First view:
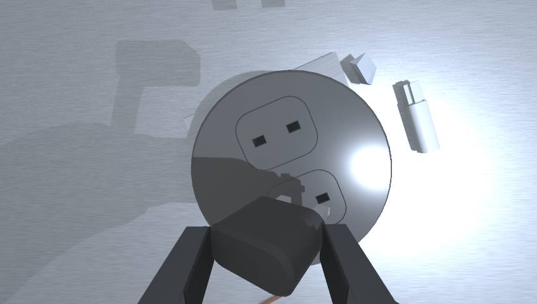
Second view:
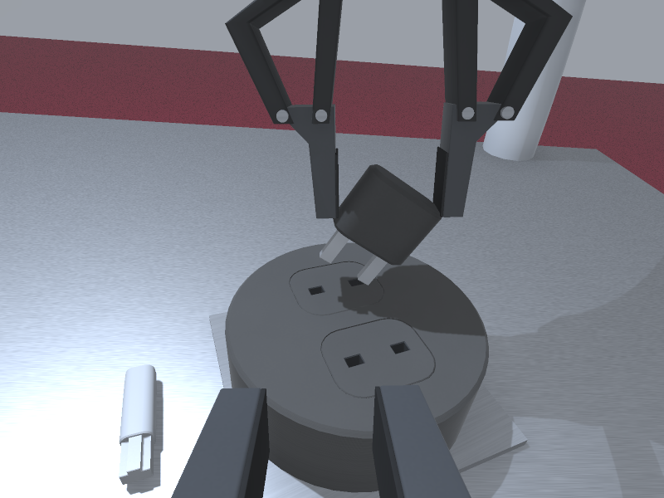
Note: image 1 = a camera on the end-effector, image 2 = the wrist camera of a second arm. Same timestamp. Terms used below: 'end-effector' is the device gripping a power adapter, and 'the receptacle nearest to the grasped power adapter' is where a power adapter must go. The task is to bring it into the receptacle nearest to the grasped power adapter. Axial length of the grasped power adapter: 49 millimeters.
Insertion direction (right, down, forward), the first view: [0.05, -0.11, 0.99]
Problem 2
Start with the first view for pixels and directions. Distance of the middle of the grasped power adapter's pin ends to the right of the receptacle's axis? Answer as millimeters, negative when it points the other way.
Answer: -0.6
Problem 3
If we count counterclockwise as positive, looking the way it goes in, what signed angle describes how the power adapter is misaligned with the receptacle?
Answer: -23°
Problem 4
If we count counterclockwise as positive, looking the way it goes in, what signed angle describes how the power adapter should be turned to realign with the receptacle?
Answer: 23°
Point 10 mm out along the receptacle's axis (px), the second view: (338, 270)
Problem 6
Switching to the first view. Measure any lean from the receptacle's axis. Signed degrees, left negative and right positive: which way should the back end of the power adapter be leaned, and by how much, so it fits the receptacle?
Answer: +31°
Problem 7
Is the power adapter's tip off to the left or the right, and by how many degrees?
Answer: The right, 31°
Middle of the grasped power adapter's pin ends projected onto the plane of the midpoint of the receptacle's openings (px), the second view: (341, 294)
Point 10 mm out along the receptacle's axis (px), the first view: (307, 211)
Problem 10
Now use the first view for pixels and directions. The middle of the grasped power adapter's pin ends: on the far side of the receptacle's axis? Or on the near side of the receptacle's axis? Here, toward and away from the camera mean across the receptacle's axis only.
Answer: Near side
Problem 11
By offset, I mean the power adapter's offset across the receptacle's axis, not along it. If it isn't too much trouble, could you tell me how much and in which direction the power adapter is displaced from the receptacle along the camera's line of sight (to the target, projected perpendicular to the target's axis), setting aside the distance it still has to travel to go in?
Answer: 6.9 mm toward the camera
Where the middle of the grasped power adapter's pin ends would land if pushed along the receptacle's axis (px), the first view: (302, 194)
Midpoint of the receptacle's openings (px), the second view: (336, 286)
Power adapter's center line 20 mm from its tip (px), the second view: (368, 239)
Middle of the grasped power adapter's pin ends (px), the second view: (343, 270)
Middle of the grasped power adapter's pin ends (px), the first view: (304, 203)
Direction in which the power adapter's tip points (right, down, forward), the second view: [-0.57, 0.73, 0.38]
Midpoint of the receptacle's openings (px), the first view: (305, 204)
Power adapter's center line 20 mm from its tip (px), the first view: (285, 221)
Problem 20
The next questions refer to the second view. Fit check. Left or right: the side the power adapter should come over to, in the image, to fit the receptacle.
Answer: Left
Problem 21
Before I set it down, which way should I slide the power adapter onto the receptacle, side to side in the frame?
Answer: Left
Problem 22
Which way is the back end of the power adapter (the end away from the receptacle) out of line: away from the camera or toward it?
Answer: Away from the camera
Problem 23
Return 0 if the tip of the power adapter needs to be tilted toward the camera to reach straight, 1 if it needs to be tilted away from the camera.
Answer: 1
